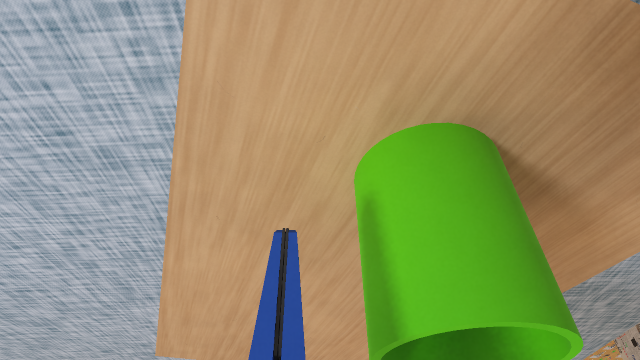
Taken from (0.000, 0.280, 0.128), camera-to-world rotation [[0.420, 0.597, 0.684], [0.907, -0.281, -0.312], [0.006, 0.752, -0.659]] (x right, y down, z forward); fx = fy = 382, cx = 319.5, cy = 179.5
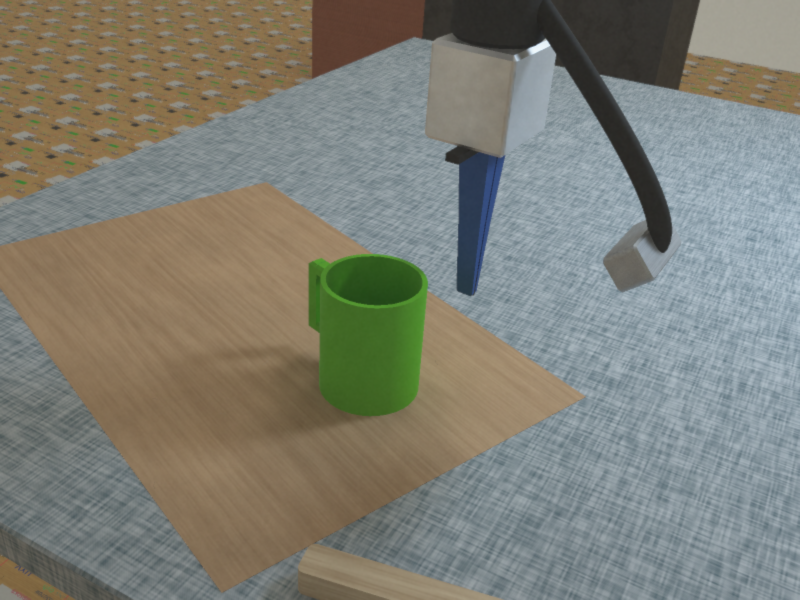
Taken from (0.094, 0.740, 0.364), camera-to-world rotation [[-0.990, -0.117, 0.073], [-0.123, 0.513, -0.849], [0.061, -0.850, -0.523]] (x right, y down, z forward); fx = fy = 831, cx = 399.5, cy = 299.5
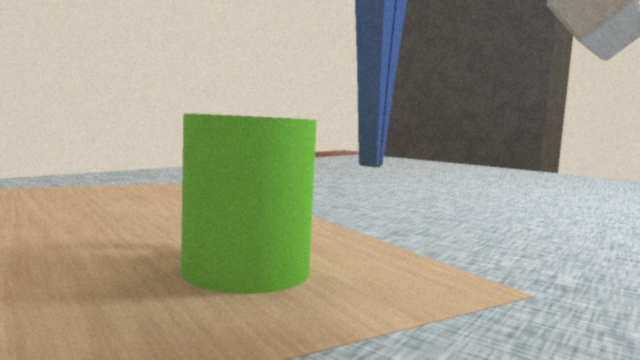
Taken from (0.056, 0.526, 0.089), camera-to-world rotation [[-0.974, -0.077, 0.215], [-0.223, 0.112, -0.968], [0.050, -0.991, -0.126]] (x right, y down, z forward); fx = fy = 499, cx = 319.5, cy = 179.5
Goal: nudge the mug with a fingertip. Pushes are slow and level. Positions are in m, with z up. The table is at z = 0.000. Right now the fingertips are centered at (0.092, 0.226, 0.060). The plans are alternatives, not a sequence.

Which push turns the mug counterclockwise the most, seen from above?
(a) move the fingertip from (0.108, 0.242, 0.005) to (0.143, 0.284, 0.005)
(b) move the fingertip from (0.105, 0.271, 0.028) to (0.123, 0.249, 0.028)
(b)

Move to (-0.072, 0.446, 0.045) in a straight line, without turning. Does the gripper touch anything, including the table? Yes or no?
No

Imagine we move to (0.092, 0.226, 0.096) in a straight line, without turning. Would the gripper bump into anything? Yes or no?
No

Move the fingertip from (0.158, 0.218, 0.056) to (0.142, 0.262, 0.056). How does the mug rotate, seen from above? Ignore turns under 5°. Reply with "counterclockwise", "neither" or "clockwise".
clockwise

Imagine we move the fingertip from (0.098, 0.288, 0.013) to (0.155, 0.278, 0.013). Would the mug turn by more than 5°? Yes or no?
Yes

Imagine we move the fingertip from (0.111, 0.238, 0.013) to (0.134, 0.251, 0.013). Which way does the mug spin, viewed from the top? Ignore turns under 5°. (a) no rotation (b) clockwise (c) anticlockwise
a

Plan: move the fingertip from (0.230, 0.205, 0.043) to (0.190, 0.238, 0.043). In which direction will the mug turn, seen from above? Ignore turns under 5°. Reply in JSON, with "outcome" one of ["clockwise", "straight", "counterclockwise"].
{"outcome": "straight"}

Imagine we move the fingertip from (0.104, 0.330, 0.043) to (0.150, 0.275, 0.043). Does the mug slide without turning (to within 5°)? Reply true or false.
true
